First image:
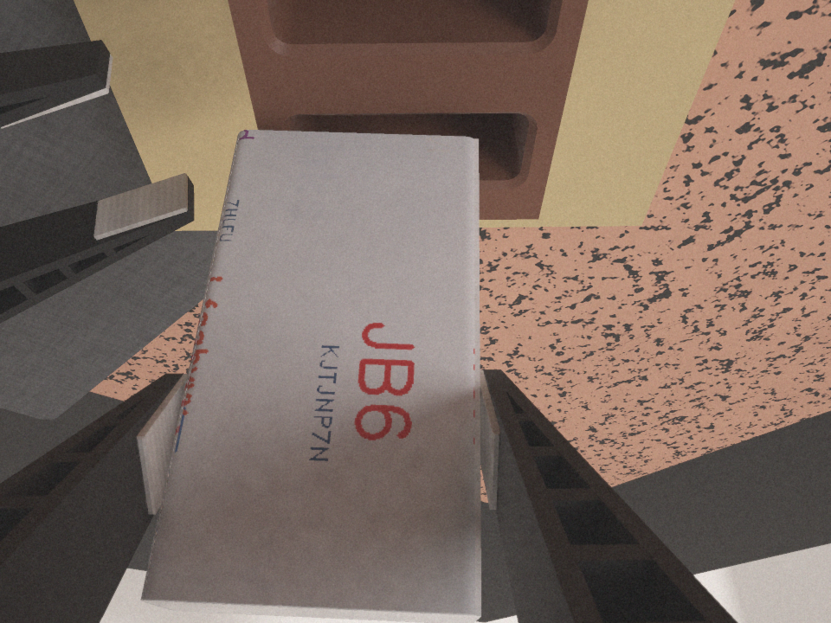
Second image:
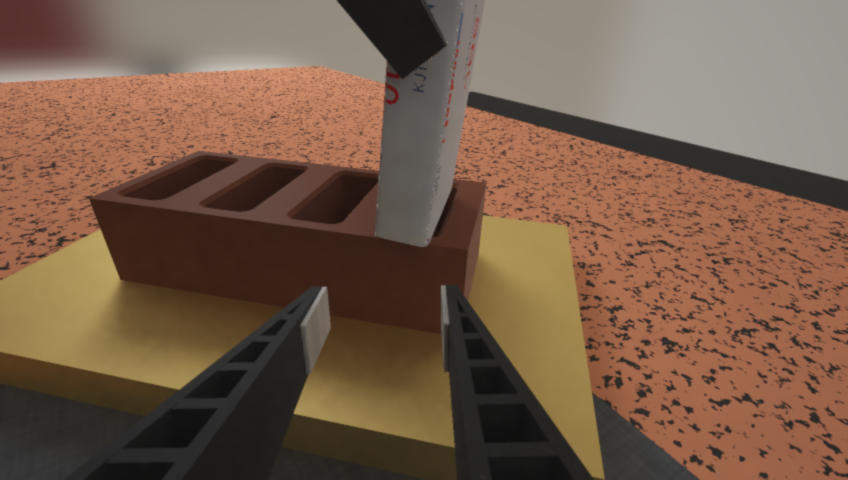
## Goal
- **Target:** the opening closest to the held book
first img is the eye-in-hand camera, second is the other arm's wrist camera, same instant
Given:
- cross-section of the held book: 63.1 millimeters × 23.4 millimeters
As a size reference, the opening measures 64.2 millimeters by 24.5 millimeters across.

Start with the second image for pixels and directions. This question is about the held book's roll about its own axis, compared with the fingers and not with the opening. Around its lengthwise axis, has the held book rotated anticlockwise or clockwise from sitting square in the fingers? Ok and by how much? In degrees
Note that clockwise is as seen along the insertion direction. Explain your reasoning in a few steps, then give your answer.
Across its leading end, its midline runs from (393, 202) to (441, 213)
Square in the fingers, that would run from (393, 202) to (441, 213)
So it's rolled about 0°
Answer: 0°

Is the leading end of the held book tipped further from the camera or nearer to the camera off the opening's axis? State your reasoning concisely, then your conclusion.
If it were straight, the held book would be seen about 66° from end-on
It's seen about 61° from end-on
Its rear end leans 66 - 61 = 5° nearer to the camera, so its leading end points further from the camera
Answer: further

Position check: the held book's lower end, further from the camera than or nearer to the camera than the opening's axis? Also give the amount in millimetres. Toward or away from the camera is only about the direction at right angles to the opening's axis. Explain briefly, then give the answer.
The second image: leading end at (417, 207), opening at (425, 204)
The first image: leading end at (359, 162), opening at (409, 154)
Let g be the gap along the axis, d the offset away from the second image's camera, and s the offset to the right in the second image
s ≈ -3.6 mm
In the second image it looks -1.9 mm out along the axis: 0.91 g + 0.41 d = -1.9
In the first image it looks -13.7 mm across the axis (right is positive): 0.98 d + 0.2 s = -13.7
Solving: g = 3.9 mm, d = -13.2 mm
Answer: 13.2 mm nearer

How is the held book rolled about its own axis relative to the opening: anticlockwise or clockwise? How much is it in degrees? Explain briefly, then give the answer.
Across its leading end, its midline runs from (393, 202) to (441, 213)
Matched to the opening, that would run from (393, 202) to (441, 213)
So it's rolled about 0°
Answer: 0°

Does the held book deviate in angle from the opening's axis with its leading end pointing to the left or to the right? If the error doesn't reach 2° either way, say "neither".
left

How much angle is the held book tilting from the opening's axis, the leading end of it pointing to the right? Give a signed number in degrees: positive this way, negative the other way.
-5
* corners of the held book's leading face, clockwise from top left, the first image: (234, 128), (478, 136), (471, 193), (253, 186)
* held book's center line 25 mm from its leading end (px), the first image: (351, 238)
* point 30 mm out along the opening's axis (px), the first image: (411, 237)
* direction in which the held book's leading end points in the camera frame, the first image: [0.04, -0.88, 0.47]
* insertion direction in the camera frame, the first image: [-0.01, -0.83, 0.56]
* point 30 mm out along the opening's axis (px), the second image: (427, 145)
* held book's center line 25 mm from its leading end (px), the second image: (424, 158)
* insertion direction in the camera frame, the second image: [-0.04, 0.86, 0.50]
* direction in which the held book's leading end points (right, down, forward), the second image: [-0.13, 0.82, 0.56]
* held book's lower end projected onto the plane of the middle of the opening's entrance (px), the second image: (417, 215)
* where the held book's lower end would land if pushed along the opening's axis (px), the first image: (359, 152)

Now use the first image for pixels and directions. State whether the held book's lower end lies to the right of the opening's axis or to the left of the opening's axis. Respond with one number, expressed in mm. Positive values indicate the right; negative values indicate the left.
-13.8

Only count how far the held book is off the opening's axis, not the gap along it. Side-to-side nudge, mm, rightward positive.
13.8 mm

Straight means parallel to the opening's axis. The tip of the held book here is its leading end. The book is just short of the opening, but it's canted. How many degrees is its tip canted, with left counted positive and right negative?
-3°
